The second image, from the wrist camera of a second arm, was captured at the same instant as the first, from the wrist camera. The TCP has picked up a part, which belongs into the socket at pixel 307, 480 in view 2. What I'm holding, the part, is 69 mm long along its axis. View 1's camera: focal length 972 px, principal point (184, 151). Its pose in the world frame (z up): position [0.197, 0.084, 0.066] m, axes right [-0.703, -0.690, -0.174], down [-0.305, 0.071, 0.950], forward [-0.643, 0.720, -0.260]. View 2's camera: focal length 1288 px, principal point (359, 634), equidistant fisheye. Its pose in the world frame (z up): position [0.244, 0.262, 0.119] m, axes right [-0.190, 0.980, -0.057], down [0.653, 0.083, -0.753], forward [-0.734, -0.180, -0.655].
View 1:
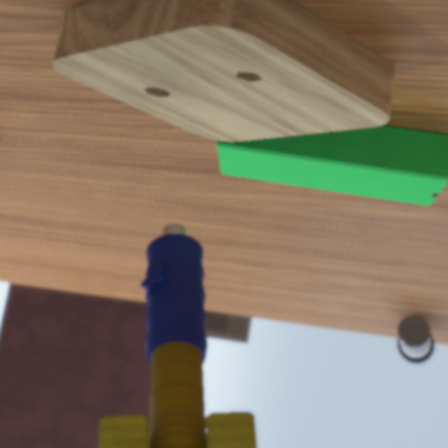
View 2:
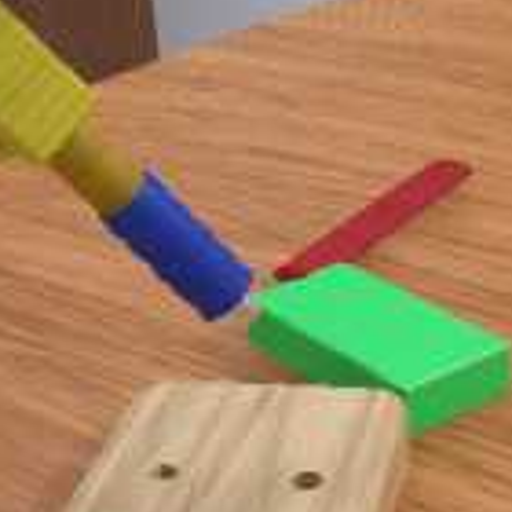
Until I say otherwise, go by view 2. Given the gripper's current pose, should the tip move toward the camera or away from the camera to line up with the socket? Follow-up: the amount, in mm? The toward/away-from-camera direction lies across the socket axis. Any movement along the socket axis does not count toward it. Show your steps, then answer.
View 2: tip at (250, 316), socket at (307, 480)
View 1: tip at (174, 231), socket at (157, 92)
Let g be the gap along the axis, d the offset away from view 2's camera, and s the offset to the right in view 2
s ≈ -5.9 mm
In view 2 it looks 24.6 mm out along the axis: 0.83 g + 0.56 d + 0.01 s = 24.6
In view 1 it looks 7.6 mm across the axis (right is positive): 0.92 d - 0.38 s = 7.6
Solving: g = 25.8 mm, d = 5.8 mm
Final answer: 5.8 mm toward
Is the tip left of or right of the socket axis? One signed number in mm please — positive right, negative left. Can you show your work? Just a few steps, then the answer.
Tip at (250, 316), socket at (307, 480)
Gap along the axis ≈ 25.7 mm
Pushed straight in, it lands at (267, 463)
Its miss has a component of 38.2 px left
Scale that way ≈ 6.5 px/mm
Offset = 38.2 / 6.5 = 5.9 mm
Final answer: -5.9
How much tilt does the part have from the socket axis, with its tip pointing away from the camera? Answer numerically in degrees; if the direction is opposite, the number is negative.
+7
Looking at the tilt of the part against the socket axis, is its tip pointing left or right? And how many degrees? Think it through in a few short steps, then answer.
Tip at (250, 316)
30 mm back along its center line: (108, 181)
If it were straight, that would be at (228, 121)
The difference has a component of 125.3 px left
At about 7.45 px/mm, that's 125.3 / 7.45 = 16.8 mm
Its rear end leans asin(16.8 / 30) = 34° that way, so its tip points right
Final answer: 34° right
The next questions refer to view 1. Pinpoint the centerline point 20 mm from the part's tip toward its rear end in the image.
(176, 321)
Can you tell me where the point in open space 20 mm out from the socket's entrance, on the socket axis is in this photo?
(137, 195)
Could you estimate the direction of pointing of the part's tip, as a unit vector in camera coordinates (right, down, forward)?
[-0.02, -0.67, 0.75]
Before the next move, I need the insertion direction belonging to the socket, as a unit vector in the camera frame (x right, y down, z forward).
[0.17, -0.95, 0.26]
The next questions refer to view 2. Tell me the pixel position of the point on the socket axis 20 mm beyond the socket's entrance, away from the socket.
(296, 365)
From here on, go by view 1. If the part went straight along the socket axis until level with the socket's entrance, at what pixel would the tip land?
(199, 95)
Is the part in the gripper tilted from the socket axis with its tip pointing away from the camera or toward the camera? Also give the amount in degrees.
34° away
